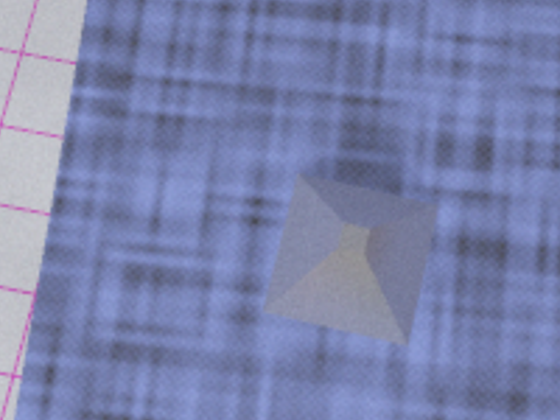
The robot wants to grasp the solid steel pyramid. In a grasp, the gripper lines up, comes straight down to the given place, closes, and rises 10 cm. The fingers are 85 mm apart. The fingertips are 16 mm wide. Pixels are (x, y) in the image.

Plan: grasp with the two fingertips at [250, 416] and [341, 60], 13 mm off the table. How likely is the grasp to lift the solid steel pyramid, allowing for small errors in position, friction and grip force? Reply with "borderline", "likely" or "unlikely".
borderline
